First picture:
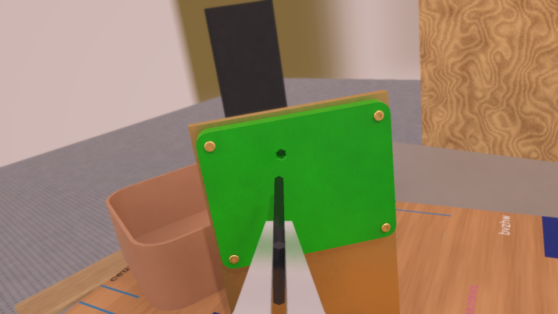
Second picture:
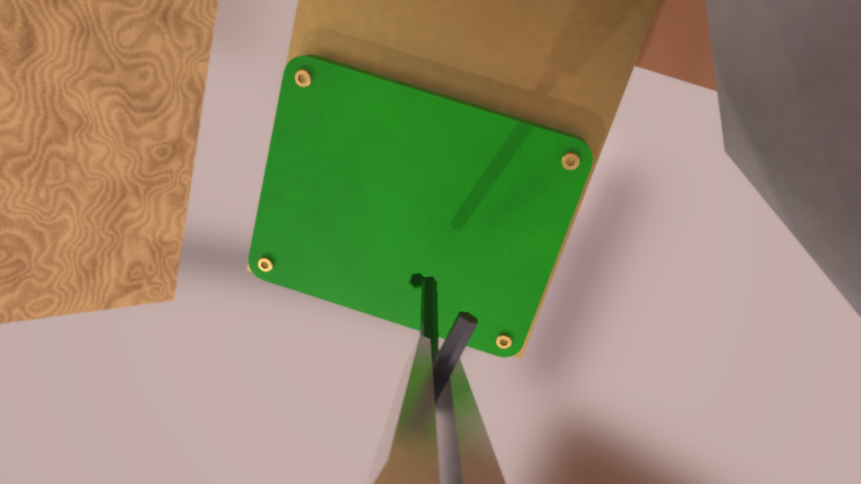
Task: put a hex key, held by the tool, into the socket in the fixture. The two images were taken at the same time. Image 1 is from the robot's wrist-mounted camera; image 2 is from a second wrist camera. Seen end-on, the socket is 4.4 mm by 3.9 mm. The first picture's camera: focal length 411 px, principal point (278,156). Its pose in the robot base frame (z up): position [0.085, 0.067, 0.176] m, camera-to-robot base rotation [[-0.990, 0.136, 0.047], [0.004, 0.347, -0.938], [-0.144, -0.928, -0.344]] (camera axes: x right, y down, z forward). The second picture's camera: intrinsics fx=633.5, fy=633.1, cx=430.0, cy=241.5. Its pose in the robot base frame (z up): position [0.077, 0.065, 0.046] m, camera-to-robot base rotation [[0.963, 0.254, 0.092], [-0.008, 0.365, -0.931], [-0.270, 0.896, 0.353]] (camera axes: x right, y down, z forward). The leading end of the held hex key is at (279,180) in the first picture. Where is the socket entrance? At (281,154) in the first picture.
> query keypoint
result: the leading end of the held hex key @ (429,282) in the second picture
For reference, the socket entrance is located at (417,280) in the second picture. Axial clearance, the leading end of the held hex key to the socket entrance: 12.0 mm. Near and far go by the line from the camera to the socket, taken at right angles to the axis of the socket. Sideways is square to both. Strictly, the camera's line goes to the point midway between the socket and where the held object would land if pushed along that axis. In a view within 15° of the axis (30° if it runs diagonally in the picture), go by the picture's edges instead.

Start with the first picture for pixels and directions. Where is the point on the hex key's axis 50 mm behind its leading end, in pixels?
(279,253)

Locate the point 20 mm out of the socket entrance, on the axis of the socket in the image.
(289,172)

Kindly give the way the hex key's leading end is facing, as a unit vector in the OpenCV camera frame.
[0.00, -0.36, 0.93]

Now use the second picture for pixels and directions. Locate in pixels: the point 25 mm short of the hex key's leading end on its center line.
(429,330)

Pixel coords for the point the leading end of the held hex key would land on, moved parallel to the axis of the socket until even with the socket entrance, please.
(435,265)

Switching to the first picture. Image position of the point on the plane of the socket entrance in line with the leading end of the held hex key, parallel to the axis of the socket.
(274,169)

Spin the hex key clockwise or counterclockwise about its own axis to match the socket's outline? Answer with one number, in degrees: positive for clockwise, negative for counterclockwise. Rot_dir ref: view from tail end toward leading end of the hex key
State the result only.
-8

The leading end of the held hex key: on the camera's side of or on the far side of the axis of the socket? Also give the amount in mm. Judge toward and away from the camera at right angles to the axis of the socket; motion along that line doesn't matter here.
Far side, 5.0 mm

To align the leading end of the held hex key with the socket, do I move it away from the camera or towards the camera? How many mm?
Towards, 5.0 mm

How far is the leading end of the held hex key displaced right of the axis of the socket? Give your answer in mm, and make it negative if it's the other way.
-4.8

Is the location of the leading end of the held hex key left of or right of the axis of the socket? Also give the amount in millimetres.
Left, 4.8 mm

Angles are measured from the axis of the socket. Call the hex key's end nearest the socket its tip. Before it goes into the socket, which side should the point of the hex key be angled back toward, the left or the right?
It should be angled back toward the left.
